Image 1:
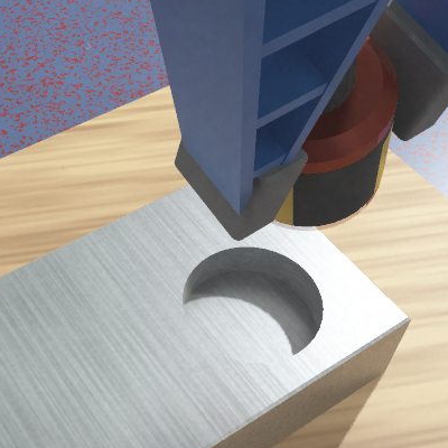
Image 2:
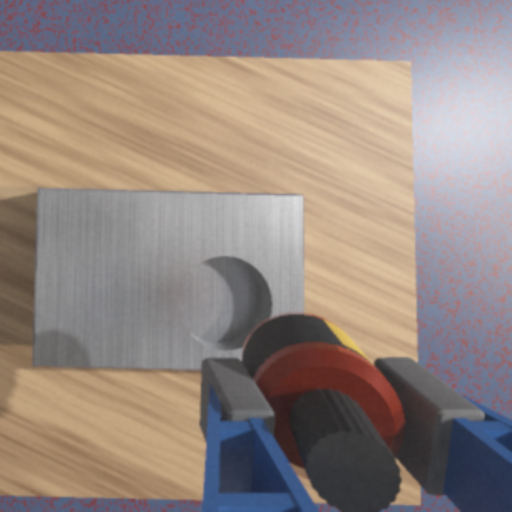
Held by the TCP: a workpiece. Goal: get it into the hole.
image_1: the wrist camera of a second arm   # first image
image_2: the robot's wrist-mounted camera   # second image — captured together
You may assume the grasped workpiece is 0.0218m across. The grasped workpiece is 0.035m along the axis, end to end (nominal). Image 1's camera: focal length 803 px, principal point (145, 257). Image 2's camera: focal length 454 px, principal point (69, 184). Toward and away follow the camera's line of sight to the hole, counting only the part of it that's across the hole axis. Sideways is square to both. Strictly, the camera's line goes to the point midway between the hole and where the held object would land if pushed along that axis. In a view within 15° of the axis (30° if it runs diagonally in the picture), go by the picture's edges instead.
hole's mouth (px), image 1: (252, 301)
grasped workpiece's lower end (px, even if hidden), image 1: (306, 171)
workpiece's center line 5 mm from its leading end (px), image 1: (307, 154)
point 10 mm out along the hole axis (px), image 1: (259, 270)
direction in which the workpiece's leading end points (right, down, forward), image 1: [0.17, 0.40, 0.90]
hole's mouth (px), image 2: (225, 302)
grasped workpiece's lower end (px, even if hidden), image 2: (297, 362)
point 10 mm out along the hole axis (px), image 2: (238, 310)
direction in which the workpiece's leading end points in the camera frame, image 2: [0.28, -0.03, 0.96]
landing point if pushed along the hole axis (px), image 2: (229, 317)
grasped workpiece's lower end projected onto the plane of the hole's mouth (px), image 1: (271, 314)
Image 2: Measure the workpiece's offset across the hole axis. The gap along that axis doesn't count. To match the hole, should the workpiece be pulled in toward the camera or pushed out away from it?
Pulled in
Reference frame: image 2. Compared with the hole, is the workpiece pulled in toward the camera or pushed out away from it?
Pushed out
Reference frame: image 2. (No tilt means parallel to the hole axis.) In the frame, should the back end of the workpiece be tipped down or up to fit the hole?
up
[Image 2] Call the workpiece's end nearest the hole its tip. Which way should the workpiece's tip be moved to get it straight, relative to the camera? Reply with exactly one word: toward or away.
toward
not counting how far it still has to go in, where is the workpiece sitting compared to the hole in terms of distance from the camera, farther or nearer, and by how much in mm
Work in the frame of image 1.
nearer, 1.9 mm
